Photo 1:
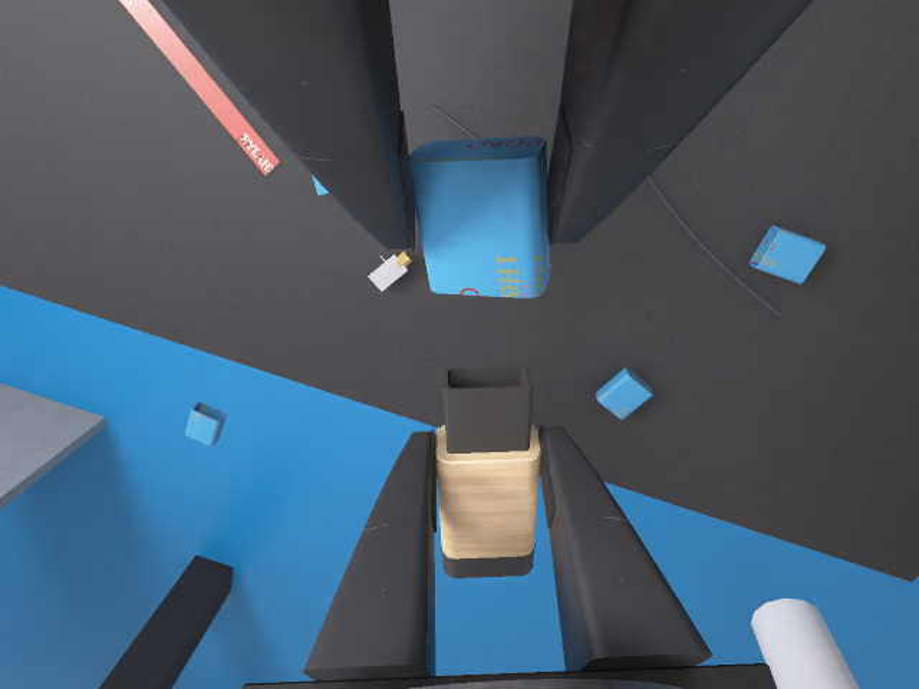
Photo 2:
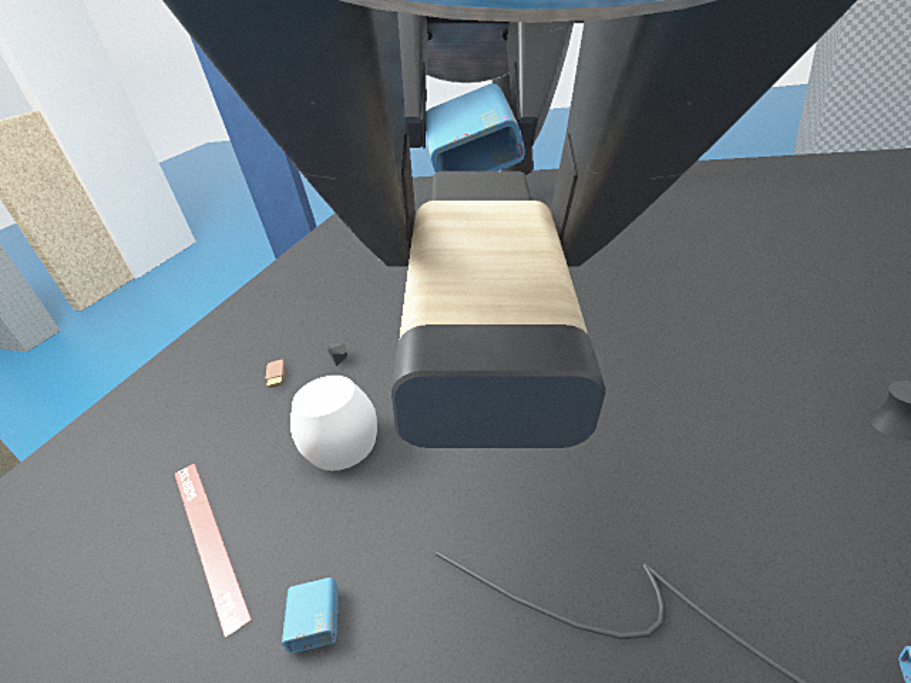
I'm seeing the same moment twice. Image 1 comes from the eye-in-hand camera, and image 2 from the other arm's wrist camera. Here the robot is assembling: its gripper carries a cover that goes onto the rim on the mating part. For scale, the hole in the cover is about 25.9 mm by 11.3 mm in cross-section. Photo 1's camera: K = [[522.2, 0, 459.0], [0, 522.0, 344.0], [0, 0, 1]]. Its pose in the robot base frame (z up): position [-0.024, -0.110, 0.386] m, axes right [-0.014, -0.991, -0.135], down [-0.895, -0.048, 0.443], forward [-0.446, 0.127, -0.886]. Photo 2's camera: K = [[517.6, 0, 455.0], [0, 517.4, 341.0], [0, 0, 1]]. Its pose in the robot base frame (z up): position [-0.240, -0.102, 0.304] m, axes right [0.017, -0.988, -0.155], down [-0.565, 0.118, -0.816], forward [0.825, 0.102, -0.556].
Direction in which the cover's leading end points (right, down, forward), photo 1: [0.13, 0.80, 0.59]
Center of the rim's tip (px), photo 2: [479, 190]
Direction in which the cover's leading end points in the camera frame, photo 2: [0.11, 0.70, -0.71]
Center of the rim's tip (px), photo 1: [487, 377]
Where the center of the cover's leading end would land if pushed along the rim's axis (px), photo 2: [481, 196]
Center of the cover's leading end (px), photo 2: [478, 156]
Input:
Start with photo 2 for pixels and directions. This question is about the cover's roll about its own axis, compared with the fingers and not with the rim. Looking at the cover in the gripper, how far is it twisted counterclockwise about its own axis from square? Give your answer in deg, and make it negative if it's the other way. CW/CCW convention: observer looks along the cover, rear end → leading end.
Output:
-19
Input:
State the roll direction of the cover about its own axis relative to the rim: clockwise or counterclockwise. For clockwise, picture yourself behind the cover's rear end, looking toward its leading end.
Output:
Clockwise
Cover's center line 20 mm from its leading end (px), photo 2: [470, 130]
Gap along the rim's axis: 29.2 mm
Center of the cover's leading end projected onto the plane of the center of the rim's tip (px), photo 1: [489, 373]
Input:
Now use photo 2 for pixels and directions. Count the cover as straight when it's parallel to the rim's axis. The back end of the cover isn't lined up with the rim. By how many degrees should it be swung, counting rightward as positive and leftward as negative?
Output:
+6°
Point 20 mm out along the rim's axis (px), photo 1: [487, 315]
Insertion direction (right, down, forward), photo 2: [0.00, 0.65, -0.76]
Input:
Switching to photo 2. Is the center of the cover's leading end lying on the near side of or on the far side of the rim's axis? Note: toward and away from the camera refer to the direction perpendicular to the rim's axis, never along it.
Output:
Far side
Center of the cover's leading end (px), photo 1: [490, 281]
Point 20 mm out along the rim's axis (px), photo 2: [476, 161]
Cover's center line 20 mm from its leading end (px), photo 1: [481, 206]
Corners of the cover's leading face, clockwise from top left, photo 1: [445, 264], [553, 268], [542, 300], [426, 293]
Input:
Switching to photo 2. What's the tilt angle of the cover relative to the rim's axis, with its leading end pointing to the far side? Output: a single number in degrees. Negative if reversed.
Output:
4
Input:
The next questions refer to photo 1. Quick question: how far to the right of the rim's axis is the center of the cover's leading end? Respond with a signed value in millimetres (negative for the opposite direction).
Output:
0.7
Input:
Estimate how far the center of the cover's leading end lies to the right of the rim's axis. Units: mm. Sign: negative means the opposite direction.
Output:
0.7
